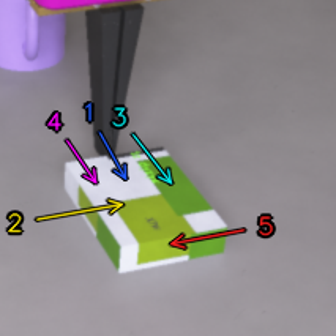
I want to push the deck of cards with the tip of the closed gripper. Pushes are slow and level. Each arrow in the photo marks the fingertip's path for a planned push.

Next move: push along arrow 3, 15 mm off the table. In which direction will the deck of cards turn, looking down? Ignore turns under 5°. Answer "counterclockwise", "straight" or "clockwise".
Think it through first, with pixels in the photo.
The push goes from [132, 134] to [170, 182].
In the photo, it goes mostly down.
The center of mass is at [142, 206]. Projected to the push's height, it's at [142, 199].
The push's line passes right of the center of mass.
Pushing down, right of the center of mass, turns it clockwise.
Answer: clockwise
